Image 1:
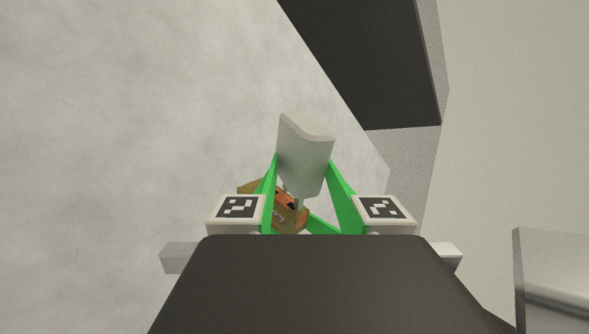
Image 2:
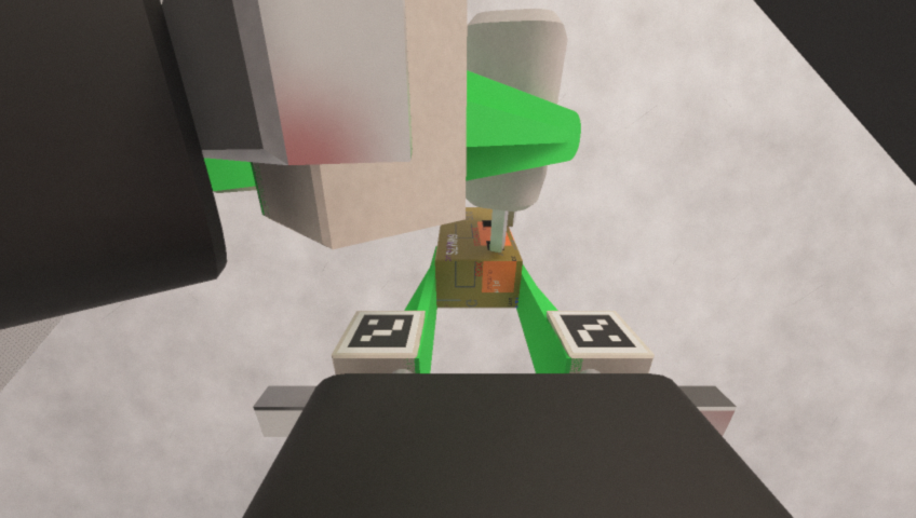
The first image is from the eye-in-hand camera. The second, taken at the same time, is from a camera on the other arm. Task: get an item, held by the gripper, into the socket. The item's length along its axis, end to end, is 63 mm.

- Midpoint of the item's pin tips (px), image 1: (291, 198)
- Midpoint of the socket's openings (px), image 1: (282, 198)
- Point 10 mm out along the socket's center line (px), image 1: (283, 188)
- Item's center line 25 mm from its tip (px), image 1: (296, 172)
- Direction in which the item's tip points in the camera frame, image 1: [-0.16, 0.84, 0.52]
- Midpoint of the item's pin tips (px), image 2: (503, 235)
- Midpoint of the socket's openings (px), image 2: (491, 233)
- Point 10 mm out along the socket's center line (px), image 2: (493, 209)
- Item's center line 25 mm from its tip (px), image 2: (510, 168)
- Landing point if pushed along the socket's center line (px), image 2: (503, 239)
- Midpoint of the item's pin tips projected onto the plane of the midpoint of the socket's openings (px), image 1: (291, 200)
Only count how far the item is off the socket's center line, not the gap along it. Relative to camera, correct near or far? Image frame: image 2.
Far
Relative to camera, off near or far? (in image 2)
Near
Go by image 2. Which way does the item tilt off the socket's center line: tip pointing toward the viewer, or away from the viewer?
Away
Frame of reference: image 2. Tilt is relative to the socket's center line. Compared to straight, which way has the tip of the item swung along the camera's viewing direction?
Away from the camera
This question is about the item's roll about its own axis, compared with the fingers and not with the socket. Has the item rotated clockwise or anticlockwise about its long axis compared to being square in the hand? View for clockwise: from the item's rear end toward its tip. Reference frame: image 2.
Anticlockwise
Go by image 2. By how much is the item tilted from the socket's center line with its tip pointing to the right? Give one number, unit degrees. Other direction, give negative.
-1
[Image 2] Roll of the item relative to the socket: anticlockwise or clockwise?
Clockwise
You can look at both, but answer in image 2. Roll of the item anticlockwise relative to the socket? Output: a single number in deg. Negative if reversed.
-19
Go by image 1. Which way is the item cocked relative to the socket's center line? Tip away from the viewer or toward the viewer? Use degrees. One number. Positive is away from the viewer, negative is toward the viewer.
+2
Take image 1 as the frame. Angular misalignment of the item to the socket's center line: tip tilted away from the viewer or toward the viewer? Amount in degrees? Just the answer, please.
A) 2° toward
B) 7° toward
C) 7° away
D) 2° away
D
